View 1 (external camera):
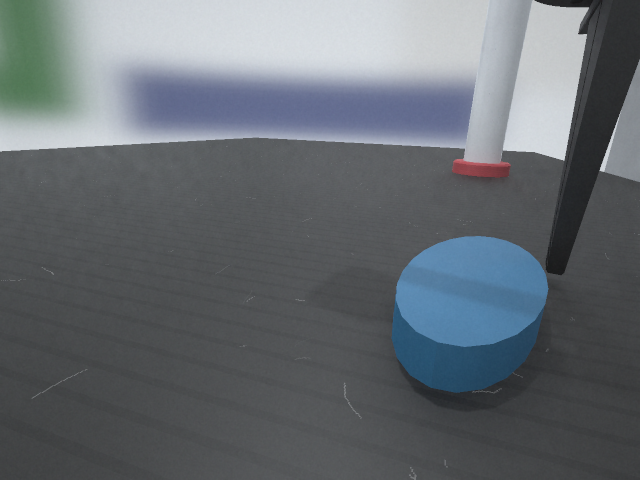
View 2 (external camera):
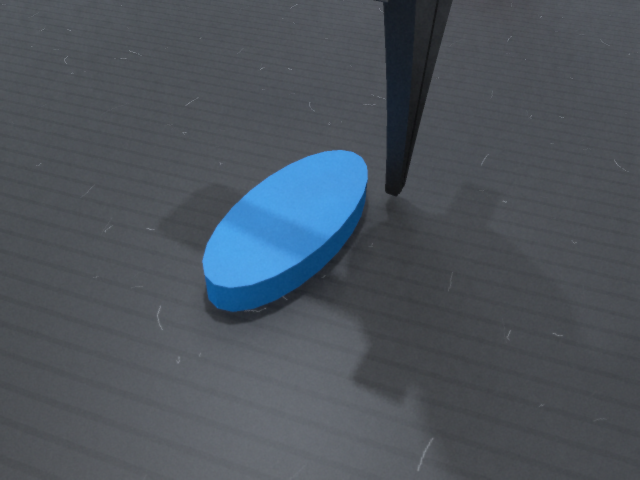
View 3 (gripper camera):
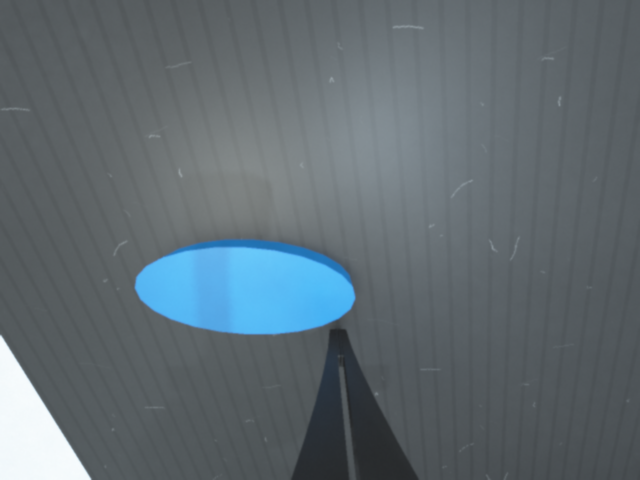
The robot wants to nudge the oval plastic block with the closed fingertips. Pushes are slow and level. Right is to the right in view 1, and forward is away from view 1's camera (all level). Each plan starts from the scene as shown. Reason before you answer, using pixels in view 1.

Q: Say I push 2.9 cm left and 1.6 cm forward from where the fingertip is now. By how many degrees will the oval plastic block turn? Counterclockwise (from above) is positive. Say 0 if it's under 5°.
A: Center of mass: (471, 289)
Path: (553, 271) to (482, 258)
Looking along the push, its line passes 5.2 cm right of the center of mass.
Pushing on the right turns it counterclockwise.
Answer: 17

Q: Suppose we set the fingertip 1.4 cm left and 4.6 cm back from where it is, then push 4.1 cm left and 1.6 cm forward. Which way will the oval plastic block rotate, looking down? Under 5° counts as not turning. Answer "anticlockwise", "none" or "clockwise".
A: Center of mass: (471, 289)
Path: (590, 316) to (469, 294)
The line of the push goes through the center of mass.
That leaves almost no lever to turn it.
Answer: none

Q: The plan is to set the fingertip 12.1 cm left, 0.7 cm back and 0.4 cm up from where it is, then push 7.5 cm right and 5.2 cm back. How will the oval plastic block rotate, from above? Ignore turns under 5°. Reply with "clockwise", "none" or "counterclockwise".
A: Center of mass: (471, 289)
Path: (316, 261) to (530, 322)
Looking along the push, its line passes 1.9 cm right of the center of mass.
Pushing on the right turns it counterclockwise.
Answer: counterclockwise
